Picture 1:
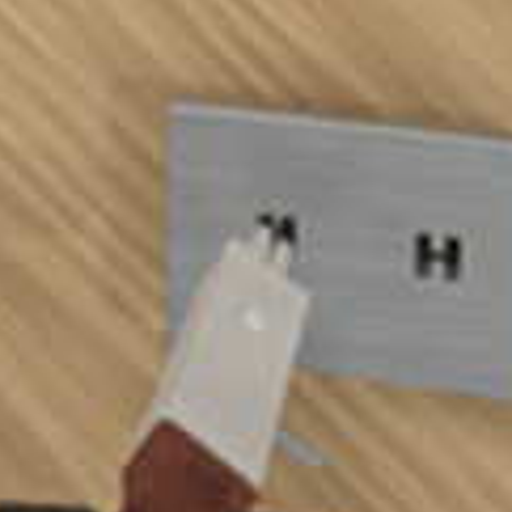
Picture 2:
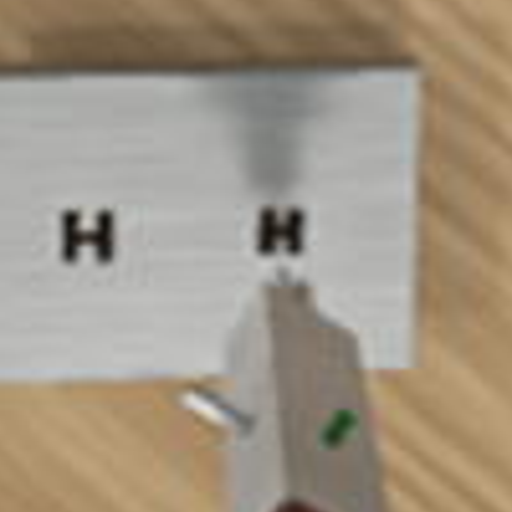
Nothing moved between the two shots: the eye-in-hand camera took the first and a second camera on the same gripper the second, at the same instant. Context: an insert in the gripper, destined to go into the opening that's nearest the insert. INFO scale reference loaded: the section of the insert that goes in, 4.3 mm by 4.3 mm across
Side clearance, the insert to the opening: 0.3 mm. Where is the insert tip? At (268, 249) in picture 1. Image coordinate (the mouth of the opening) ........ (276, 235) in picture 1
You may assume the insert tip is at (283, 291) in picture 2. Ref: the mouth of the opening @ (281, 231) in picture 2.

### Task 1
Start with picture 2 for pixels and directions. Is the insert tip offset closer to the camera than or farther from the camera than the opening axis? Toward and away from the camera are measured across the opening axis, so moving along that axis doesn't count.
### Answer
Farther
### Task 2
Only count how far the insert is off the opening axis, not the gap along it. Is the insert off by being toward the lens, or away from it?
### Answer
Away from the lens, 2 mm.
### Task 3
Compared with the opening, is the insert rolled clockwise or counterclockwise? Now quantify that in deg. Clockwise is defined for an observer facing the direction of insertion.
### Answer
Hard to tell from this view: somewhere between 40 degrees clockwise and 11 degrees clockwise. A closer look or another angle would help.
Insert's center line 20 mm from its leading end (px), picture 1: (237, 341)
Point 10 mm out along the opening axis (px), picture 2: (287, 278)
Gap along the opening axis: 8 mm
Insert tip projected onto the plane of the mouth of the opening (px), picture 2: (279, 253)
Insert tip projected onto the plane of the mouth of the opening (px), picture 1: (278, 217)
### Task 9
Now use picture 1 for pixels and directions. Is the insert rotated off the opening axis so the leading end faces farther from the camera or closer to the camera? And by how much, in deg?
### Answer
0 degrees
